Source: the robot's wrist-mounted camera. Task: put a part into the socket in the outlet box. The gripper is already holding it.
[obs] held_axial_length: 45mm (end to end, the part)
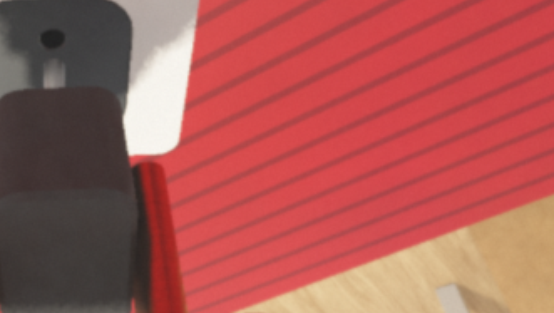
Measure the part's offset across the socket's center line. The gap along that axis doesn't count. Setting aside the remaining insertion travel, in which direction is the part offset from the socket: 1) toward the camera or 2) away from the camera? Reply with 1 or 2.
2

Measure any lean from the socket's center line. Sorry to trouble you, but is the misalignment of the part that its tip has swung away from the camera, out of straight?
Yes

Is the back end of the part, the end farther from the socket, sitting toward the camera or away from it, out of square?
Toward the camera

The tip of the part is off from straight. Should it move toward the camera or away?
toward
